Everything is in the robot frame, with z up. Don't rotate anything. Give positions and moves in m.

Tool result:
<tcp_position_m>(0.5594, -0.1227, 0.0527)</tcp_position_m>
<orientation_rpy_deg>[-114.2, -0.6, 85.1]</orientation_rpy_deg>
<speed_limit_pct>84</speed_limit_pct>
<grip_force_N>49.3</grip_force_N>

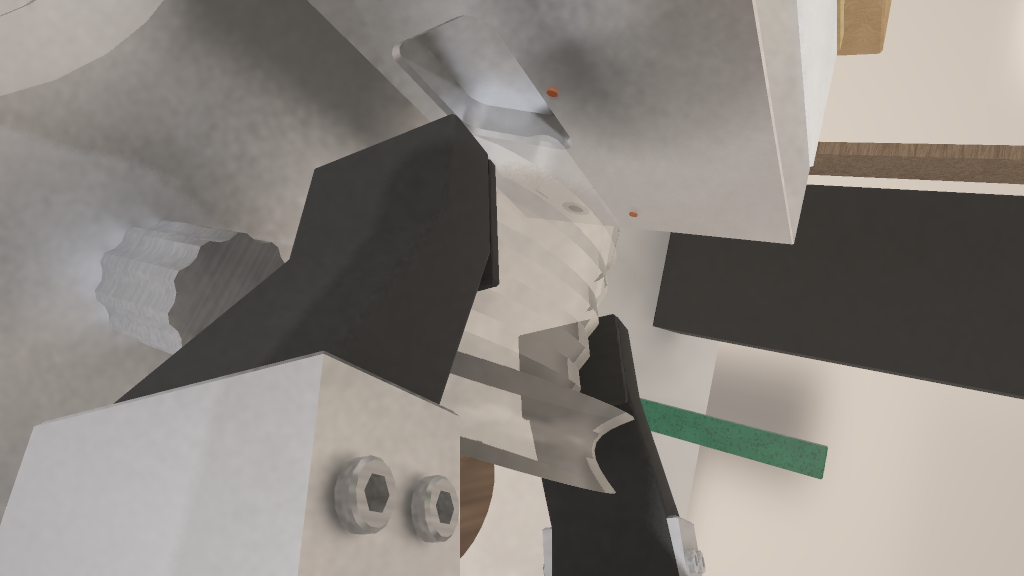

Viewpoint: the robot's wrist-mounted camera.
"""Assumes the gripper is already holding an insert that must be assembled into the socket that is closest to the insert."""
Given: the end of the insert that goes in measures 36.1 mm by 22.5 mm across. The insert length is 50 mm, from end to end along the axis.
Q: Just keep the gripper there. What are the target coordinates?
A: (0.5594, -0.1227, 0.0527)
